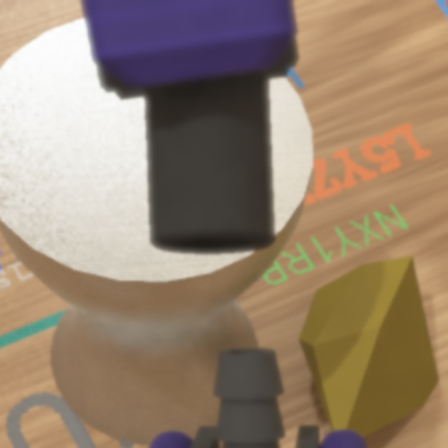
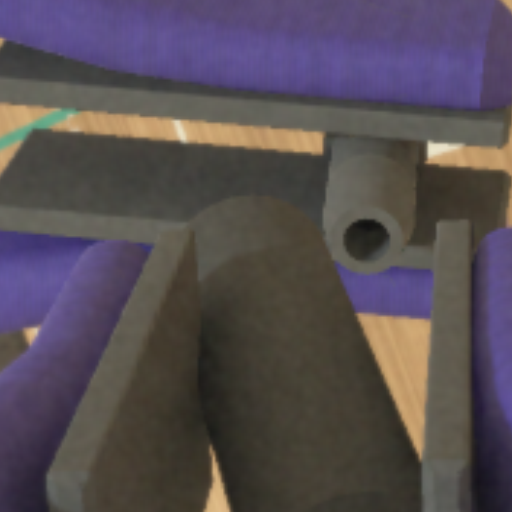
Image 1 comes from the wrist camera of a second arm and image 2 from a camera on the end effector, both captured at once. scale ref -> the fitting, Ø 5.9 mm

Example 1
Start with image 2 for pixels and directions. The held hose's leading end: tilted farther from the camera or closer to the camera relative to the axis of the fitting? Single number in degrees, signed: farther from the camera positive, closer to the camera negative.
2
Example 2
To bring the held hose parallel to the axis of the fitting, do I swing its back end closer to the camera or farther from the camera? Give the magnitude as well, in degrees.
farther, 2°
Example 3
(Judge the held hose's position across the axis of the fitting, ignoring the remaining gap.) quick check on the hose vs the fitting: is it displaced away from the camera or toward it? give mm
toward the camera, 1 mm
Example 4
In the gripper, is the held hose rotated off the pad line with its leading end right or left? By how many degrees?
left, 13°
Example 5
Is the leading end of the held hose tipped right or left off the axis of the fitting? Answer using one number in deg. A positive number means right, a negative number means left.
-13
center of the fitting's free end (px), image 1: (247, 351)
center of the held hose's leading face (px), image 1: (213, 245)
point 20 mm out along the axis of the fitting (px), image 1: (237, 101)
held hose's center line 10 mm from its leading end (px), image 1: (208, 113)
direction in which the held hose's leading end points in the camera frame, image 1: [0.03, 1.00, 0.03]
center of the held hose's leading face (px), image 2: (248, 269)
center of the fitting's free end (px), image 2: (366, 240)
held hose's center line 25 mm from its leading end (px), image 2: (319, 470)
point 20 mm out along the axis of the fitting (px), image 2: (352, 386)
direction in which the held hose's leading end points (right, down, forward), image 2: [-0.22, -0.43, 0.87]
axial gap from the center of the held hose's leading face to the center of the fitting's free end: 9 mm
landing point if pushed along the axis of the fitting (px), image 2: (260, 208)
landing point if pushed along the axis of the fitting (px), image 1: (218, 364)
